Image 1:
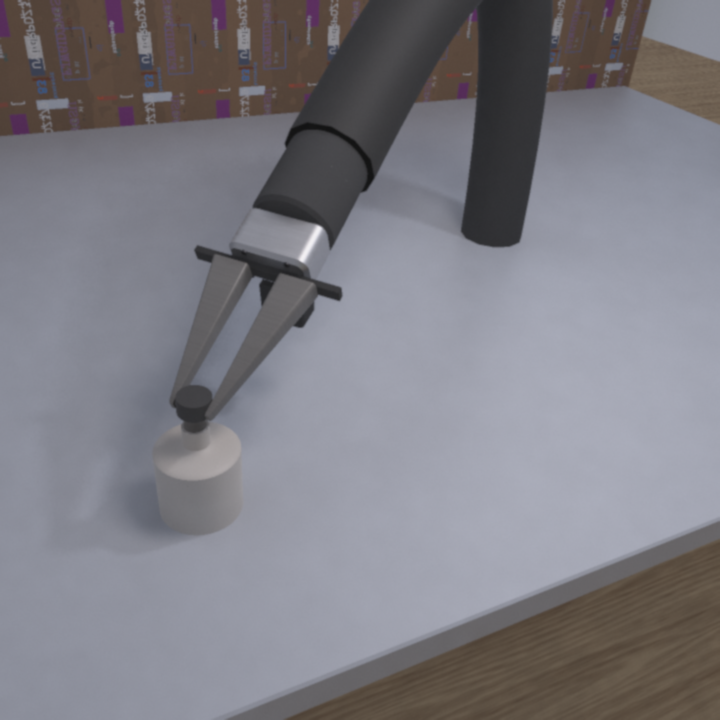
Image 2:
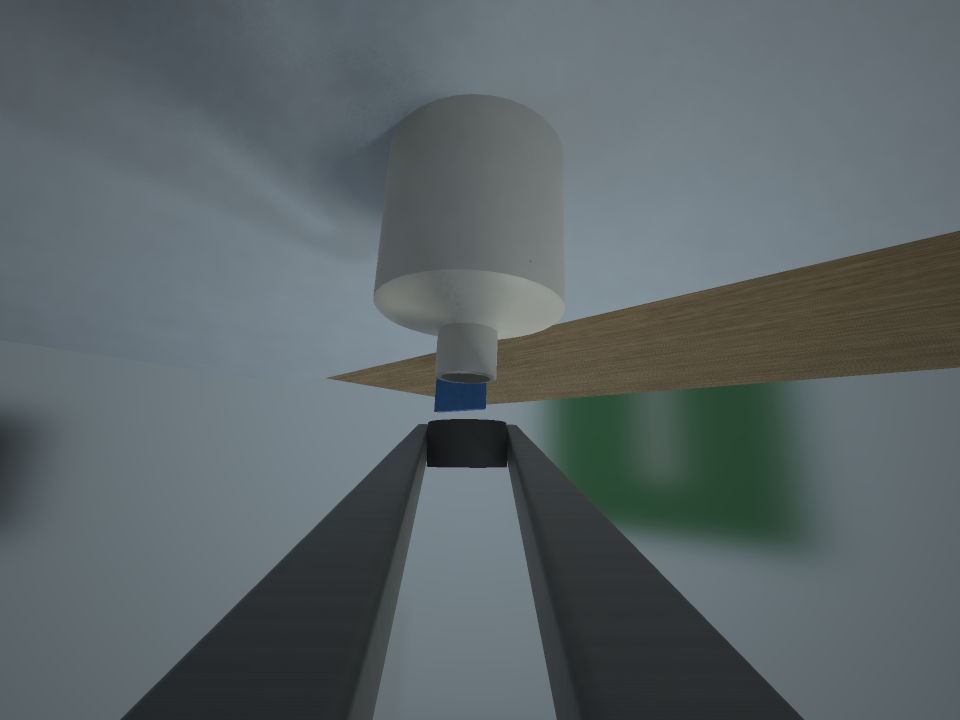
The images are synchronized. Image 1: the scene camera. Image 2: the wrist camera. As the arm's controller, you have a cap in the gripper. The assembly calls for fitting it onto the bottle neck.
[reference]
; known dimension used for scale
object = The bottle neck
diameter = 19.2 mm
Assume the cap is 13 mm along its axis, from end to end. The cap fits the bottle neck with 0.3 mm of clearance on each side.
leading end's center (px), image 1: (194, 411)
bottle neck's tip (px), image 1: (195, 425)
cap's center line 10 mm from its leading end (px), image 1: (194, 399)
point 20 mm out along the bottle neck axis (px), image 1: (193, 402)
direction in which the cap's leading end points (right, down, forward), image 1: [-0.10, 0.80, 0.59]
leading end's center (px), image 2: (467, 422)
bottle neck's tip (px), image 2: (465, 378)
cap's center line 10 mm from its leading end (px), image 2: (467, 455)
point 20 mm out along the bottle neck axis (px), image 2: (462, 443)
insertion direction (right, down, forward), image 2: [0.05, -0.97, 0.24]
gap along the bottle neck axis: 14 mm
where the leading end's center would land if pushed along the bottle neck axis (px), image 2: (469, 379)
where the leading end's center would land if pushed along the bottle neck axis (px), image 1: (195, 426)
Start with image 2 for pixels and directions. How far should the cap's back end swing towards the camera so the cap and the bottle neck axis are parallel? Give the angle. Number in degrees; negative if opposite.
0
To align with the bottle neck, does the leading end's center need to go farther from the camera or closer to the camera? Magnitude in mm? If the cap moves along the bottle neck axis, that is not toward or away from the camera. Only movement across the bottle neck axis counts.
closer, 1 mm
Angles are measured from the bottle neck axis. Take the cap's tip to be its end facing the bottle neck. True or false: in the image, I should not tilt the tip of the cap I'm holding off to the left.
True
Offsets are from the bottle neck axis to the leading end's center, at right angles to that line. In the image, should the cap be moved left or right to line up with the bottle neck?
Left
